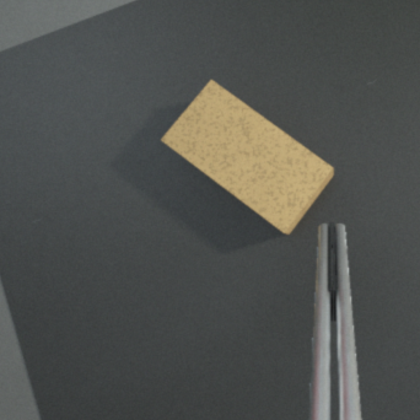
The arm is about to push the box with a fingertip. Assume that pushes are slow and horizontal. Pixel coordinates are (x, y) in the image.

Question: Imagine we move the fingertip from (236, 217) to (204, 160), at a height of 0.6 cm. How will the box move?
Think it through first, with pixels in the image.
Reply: In the image, it goes mostly up.
The center of mass is at (251, 158).
The push's line passes left of the center of mass.
Pushing up, left of the center of mass, turns it clockwise.
Answer: It slides, and turns clockwise by about 10° (seen from above).
